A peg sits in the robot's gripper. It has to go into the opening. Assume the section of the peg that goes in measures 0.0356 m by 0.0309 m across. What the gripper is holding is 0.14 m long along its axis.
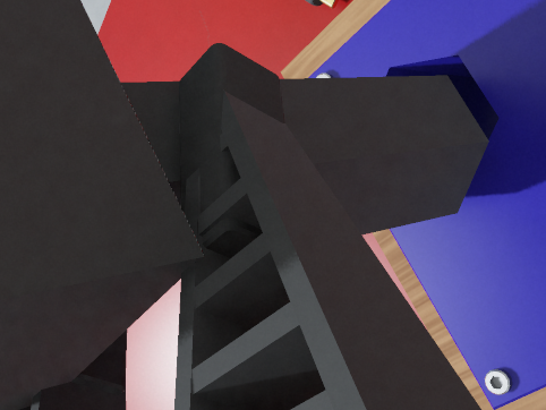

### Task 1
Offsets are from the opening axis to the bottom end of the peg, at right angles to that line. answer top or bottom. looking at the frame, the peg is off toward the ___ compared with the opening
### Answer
bottom
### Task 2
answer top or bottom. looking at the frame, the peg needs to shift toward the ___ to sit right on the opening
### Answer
top
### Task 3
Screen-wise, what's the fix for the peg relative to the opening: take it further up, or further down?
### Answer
Take it further up on the screen.
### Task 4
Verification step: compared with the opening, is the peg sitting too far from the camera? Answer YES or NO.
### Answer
NO
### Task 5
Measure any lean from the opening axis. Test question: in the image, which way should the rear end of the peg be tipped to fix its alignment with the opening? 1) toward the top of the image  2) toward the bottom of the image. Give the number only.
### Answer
1
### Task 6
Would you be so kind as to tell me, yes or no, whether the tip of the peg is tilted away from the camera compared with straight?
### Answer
No
